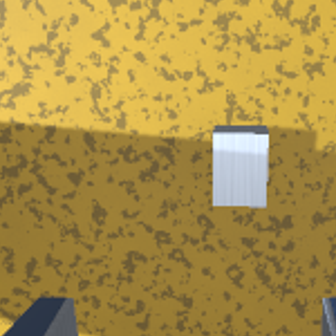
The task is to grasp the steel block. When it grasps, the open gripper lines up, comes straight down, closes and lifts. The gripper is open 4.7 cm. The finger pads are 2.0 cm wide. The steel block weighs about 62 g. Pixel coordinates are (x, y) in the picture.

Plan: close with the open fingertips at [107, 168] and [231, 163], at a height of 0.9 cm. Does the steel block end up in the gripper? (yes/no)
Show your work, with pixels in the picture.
Way in: a finger hits the steel block at [232, 140].
Answer: no
